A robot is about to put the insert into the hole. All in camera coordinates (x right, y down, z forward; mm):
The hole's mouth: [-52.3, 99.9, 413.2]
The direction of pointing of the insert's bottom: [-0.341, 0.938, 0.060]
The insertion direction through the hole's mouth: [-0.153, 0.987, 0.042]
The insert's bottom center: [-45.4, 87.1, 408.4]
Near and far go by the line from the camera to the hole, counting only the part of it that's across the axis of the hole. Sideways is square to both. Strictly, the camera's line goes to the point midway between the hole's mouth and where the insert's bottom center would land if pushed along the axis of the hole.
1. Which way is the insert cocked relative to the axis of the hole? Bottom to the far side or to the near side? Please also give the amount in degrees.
far side, 2 deg

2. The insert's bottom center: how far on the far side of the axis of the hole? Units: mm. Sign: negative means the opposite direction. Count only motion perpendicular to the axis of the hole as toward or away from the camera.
-4.6

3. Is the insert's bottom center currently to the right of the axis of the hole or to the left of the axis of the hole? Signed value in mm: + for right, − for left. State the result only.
4.5

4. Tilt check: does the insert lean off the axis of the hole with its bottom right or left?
left
